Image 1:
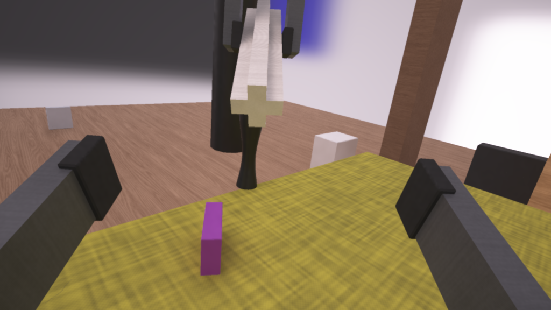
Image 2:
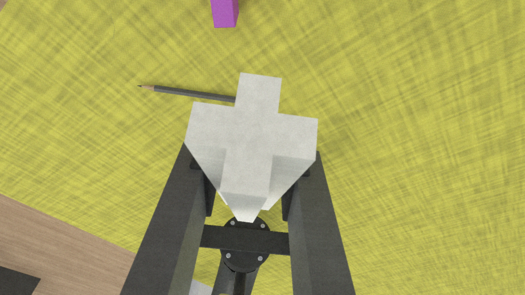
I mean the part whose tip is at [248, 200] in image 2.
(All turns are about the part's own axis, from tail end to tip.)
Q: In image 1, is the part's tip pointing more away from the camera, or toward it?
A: toward
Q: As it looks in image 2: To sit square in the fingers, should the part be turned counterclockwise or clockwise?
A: counterclockwise
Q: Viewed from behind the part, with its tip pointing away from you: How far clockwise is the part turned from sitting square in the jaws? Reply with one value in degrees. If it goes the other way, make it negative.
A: 4.0
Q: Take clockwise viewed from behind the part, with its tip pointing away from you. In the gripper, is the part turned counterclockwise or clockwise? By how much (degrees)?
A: clockwise, 4.0°
